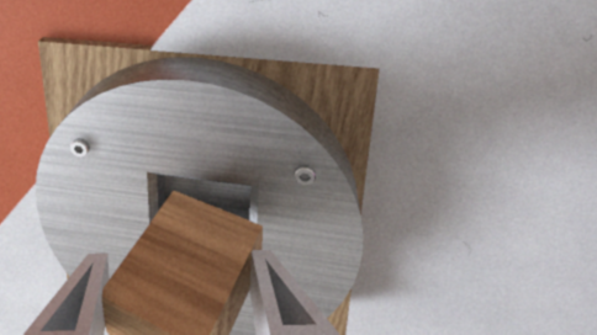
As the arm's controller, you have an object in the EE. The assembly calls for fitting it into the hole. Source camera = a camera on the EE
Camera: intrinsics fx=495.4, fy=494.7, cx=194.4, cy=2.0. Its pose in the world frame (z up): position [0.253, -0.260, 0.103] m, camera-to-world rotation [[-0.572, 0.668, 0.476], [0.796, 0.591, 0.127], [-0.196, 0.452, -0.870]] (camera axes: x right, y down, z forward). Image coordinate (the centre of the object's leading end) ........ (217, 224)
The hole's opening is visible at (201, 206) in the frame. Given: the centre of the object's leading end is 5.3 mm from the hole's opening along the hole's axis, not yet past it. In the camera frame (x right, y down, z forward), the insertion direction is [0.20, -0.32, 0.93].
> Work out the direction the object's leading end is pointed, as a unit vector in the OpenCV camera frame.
[0.48, -0.41, 0.78]
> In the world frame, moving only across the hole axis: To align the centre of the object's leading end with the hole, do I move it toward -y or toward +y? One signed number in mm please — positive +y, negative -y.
-4
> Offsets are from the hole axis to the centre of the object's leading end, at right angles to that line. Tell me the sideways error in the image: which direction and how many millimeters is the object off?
Right, 5 mm
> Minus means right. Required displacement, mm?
5 mm
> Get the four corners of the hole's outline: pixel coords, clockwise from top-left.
(154, 179), (250, 191), (248, 234), (156, 220)
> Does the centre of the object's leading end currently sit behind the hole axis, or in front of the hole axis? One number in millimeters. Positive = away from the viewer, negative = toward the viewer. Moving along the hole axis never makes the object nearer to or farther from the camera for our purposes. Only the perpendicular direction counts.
-1
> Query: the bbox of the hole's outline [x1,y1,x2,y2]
[154, 179, 250, 234]
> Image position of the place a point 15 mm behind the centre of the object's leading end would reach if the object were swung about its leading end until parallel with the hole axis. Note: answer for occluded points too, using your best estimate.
(206, 276)
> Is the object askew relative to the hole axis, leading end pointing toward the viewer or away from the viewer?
toward
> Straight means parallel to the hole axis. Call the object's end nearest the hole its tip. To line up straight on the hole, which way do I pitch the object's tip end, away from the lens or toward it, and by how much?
Away from the lens, 11.0°
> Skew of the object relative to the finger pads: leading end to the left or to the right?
right
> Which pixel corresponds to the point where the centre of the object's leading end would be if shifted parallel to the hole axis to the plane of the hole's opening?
(221, 208)
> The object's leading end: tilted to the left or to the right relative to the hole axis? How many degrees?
15.4 degrees right
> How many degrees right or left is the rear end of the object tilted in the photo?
15.4° left.
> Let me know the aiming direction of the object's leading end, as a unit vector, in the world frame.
[-0.18, 0.23, -0.96]
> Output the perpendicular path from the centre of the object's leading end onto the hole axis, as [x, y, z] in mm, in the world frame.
[3.2, -3.8, 0.0]
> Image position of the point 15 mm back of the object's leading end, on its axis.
(187, 277)
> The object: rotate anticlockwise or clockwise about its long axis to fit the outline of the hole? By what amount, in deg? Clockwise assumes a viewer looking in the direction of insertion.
0.0 degrees
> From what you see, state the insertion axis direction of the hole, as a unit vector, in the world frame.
[0.11, 0.09, -0.99]
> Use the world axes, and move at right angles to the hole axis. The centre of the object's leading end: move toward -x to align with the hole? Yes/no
no
